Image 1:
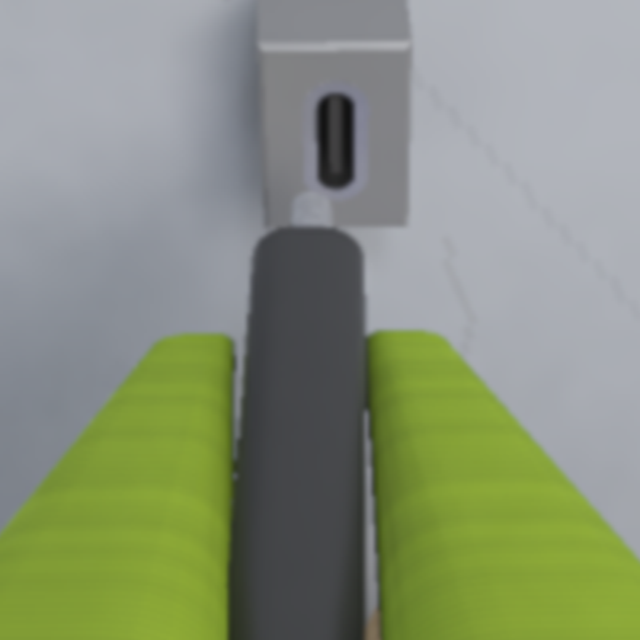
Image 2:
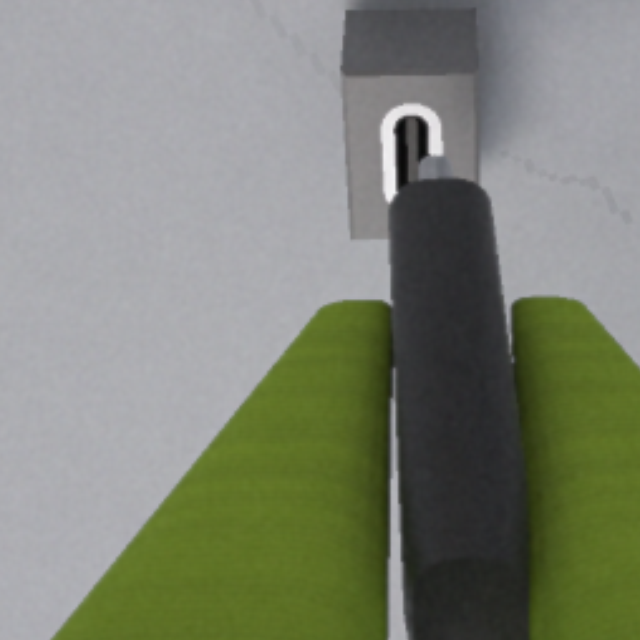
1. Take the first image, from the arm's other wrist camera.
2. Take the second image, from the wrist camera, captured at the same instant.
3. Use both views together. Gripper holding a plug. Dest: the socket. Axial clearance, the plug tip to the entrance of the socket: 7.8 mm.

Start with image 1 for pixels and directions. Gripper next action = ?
Tilt the plug's back end 2° to the right, pivoting on its leading end. Shift the plug 2 mm to the right and 2 mm toward the viewer. Then slide it straight in.
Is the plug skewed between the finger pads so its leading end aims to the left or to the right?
Right
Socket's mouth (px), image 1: (335, 141)
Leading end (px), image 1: (312, 238)
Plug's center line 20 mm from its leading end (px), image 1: (304, 465)
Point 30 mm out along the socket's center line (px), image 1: (352, 468)
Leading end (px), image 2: (436, 198)
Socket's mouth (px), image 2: (412, 159)
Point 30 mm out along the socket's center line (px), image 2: (408, 444)
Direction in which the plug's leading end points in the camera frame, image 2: [-0.04, -0.48, 0.87]
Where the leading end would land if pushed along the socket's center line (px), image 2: (435, 136)
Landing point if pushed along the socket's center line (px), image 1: (309, 165)
